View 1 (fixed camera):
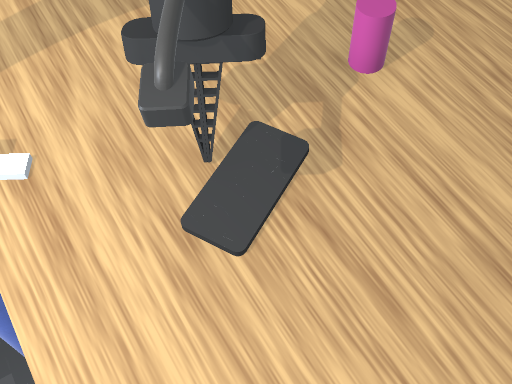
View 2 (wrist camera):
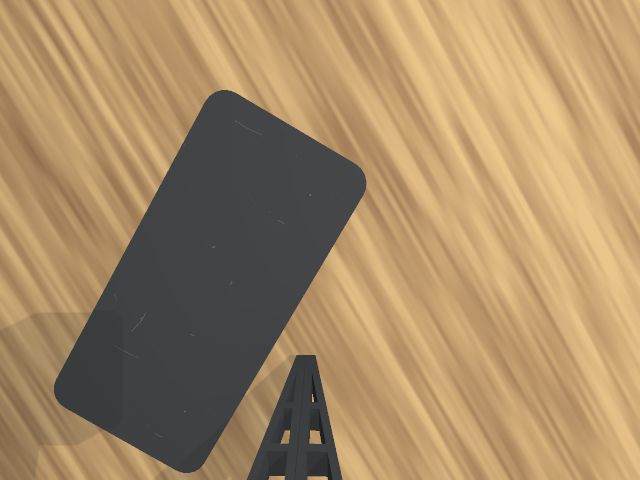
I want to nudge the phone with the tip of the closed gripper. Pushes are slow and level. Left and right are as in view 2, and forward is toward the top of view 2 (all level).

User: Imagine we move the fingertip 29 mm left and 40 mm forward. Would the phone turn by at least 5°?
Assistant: Yes.
